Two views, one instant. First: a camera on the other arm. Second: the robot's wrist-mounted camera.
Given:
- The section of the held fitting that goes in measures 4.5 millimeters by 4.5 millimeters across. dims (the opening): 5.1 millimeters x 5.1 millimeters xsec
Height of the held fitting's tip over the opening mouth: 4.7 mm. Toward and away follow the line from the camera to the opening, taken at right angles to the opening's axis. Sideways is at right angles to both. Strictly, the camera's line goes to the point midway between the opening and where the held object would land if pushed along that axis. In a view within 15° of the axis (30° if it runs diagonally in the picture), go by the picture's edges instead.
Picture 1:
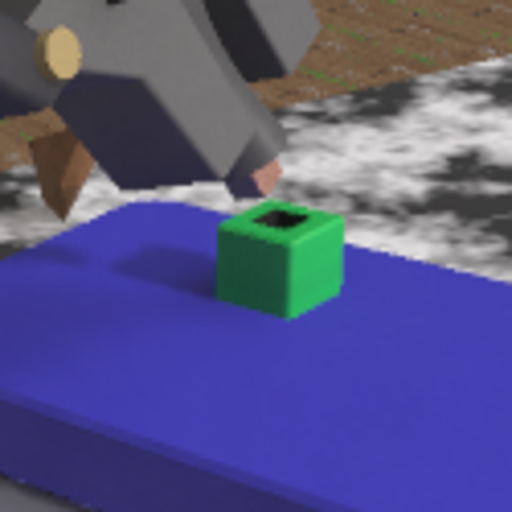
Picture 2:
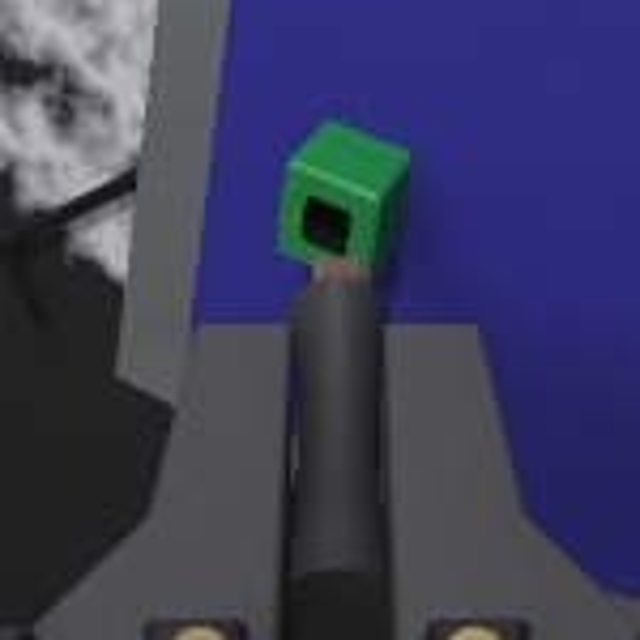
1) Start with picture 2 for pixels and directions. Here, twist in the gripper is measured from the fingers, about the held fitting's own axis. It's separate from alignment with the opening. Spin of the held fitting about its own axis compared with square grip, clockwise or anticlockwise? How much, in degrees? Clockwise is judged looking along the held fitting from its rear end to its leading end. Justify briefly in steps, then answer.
Across its leading end, its midline runs from [314, 273] to [362, 273]
Square in the fingers, that would run from [314, 273] to [362, 273]
So it's rolled about 0°
=> 0 degrees

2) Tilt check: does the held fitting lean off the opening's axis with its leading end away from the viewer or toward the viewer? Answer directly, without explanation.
Toward

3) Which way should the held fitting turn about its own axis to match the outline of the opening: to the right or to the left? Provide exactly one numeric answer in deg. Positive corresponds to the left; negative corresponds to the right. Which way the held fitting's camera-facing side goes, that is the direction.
-4

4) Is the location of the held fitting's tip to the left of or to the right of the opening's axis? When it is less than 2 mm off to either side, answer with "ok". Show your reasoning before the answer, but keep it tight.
Leading end at [338, 273], opening at [325, 226]
Gap along the axis ≈ 4.7 mm
Pushed straight in, it lands at [358, 245]
Its miss has a component of 37.9 px to the right
Scale that way ≈ 10.77 px/mm
Offset = 37.9 / 10.77 = 3.5 mm
=> Right

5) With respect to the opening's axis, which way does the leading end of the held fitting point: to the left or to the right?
Left
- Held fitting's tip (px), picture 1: [258, 186]
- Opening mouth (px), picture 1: [280, 219]
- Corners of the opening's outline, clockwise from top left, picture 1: [247, 221], [274, 208], [313, 217], [286, 231]
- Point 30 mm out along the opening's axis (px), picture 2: [155, 441]
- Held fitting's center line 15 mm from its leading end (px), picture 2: [337, 437]
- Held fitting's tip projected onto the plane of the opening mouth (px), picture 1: [257, 228]
